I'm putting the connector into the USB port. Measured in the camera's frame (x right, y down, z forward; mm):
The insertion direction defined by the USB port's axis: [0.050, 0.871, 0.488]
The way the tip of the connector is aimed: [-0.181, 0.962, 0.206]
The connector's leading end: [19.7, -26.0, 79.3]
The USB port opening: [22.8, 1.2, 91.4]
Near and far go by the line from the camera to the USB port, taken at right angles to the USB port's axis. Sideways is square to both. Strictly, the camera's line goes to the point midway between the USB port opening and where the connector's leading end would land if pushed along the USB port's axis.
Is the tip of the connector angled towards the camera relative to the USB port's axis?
Yes
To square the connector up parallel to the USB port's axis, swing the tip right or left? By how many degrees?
Right, 8.7 deg
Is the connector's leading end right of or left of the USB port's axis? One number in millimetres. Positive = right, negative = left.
-2.2
